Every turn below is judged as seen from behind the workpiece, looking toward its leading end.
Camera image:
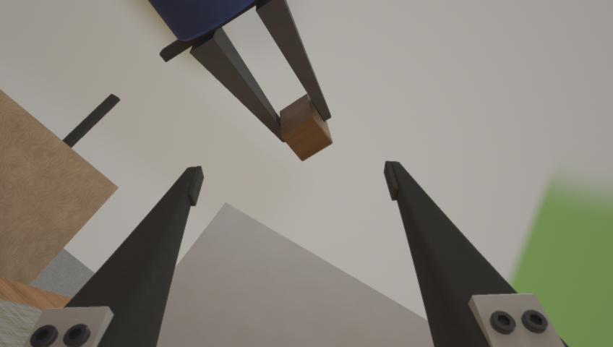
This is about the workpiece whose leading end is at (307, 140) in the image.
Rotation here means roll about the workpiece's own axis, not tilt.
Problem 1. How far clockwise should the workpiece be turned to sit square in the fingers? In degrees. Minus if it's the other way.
-5
